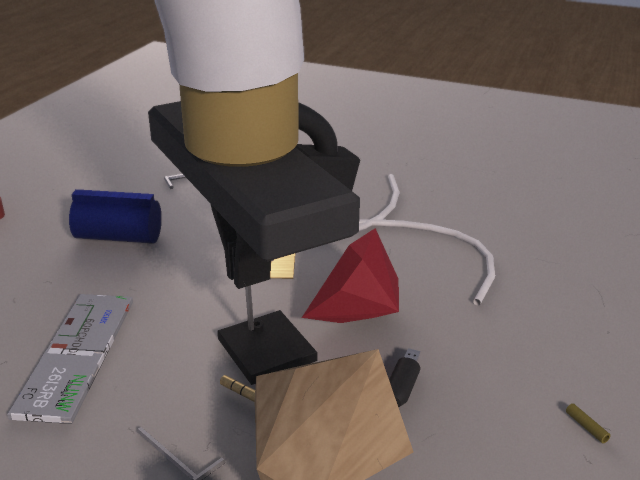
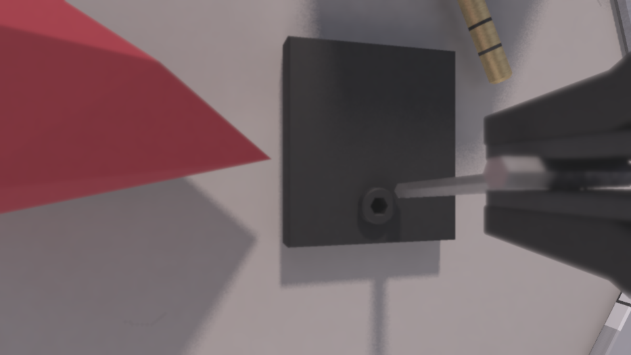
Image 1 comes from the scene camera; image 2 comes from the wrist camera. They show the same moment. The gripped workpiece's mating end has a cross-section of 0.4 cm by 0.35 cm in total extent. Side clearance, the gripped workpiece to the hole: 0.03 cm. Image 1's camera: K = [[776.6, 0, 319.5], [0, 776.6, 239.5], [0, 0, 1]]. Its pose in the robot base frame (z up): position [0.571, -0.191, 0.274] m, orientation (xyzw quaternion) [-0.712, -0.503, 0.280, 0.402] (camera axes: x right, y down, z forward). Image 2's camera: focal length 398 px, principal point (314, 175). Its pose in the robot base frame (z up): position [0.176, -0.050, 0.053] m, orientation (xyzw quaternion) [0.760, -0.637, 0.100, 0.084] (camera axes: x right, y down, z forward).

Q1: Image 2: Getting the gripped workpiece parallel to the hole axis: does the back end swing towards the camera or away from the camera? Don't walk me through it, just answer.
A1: Towards
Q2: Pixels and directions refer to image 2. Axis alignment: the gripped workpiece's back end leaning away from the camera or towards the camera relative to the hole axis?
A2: Away
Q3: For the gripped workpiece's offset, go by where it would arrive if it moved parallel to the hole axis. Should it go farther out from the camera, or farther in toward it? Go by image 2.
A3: Farther in toward the camera, 5 mm.
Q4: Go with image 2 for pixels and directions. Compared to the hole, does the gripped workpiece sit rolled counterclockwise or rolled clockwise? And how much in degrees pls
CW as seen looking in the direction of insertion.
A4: 0°
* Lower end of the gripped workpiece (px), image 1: (251, 328)
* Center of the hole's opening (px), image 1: (256, 323)
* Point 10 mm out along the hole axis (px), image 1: (255, 311)
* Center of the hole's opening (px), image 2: (379, 206)
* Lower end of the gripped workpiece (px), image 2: (400, 190)
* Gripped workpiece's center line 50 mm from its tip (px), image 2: (598, 174)
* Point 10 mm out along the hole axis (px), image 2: (398, 209)
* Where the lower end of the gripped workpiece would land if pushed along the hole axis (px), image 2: (400, 190)
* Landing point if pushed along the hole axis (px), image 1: (251, 329)
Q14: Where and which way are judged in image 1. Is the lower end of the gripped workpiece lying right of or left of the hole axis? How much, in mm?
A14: Left, 4 mm
